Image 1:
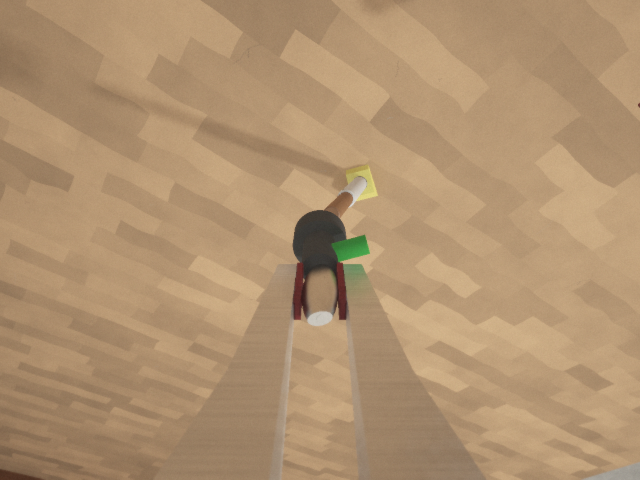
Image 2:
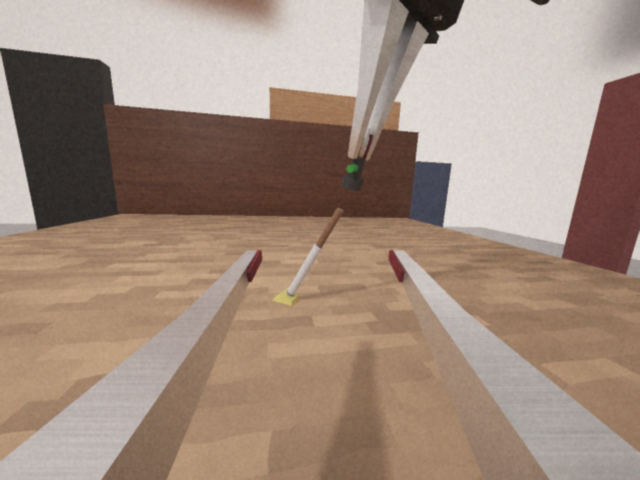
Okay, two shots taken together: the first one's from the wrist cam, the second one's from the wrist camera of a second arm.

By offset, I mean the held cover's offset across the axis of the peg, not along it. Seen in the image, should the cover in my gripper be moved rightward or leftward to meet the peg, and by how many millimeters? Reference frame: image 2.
Rightward, 2 mm
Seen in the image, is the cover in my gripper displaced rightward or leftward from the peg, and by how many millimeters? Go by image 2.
Leftward, 2 mm
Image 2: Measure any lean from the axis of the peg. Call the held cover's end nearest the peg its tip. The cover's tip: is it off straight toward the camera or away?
Away, by 4°.
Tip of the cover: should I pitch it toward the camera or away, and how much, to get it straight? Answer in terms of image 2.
Toward, 4°
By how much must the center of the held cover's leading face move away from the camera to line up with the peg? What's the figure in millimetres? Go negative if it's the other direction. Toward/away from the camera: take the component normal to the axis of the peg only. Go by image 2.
-1
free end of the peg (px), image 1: x=331, y=215
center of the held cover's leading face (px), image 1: x=319, y=233
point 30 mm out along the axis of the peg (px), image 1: x=315, y=232
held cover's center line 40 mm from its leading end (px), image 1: x=319, y=297
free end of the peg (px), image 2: x=340, y=209
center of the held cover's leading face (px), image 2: x=351, y=187
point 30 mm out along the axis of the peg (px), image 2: x=358, y=180
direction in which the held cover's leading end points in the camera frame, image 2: [-0.23, 0.88, 0.42]
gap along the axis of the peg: 21 mm
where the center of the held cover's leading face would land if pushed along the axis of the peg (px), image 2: x=338, y=208
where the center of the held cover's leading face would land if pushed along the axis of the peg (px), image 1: x=330, y=221
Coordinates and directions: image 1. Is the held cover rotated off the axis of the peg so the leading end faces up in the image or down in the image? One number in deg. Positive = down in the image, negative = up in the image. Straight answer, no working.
-10
